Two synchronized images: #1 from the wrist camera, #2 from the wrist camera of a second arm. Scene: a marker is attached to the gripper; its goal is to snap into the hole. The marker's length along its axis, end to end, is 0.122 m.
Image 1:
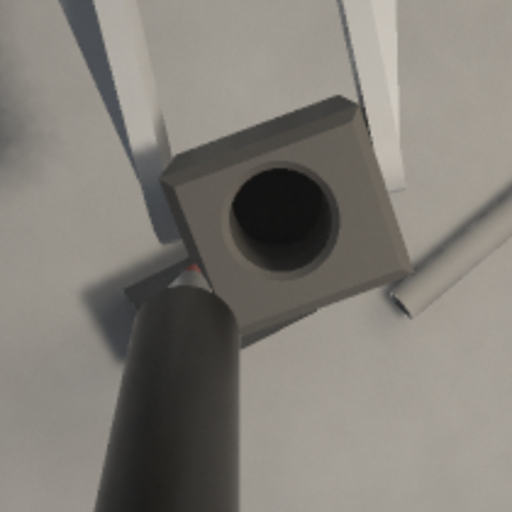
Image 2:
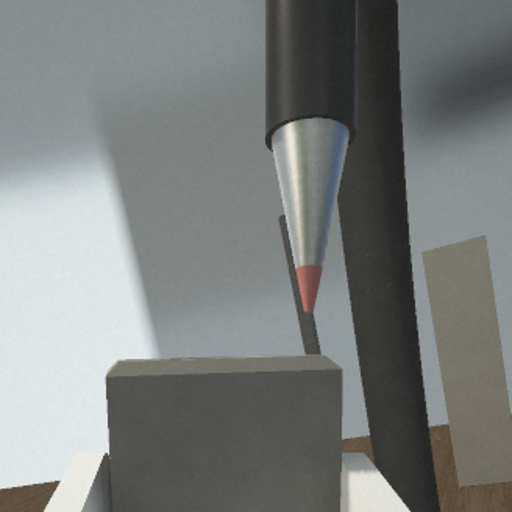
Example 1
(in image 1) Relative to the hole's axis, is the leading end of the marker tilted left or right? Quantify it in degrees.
0°
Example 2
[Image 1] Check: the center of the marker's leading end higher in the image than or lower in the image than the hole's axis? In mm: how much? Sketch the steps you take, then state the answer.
Leading end at (193, 268), hole at (280, 221)
Gap along the axis ≈ 7.7 mm
Pushed straight in, it lands at (194, 261)
Its miss has a component of 38.4 px down in the image
Scale that way ≈ 5.56 px/mm
Offset = 38.4 / 5.56 = 6.9 mm
=> Lower, 6.9 mm
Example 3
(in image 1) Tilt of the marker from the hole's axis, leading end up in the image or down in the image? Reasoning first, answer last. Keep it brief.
Leading end at (193, 268)
50 mm back along its center line: (180, 387)
If it were straight, that would be at (176, 331)
The difference has a component of 56.4 px down in the image
At about 7.1 px/mm, that's 56.4 / 7.1 = 7.9 mm
Its back end leans asin(7.9 / 50) = 9° that way, so its leading end points up in the image
=> Up
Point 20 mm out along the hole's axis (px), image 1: (283, 238)
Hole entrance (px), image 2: (218, 357)
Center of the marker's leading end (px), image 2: (308, 311)
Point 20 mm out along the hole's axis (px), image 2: (216, 241)
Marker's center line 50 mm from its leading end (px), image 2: (310, 33)
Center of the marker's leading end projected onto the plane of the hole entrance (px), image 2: (308, 354)
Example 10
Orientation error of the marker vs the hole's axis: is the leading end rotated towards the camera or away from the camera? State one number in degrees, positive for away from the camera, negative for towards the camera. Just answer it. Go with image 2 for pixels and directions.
-9
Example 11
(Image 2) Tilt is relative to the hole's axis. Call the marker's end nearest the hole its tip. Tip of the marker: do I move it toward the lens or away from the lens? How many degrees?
Away from the lens, 9°
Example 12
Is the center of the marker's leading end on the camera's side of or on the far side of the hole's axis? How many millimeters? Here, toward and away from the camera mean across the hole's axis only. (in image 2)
Far side, 5.2 mm
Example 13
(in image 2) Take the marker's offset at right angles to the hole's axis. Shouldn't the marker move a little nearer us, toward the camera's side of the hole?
Yes
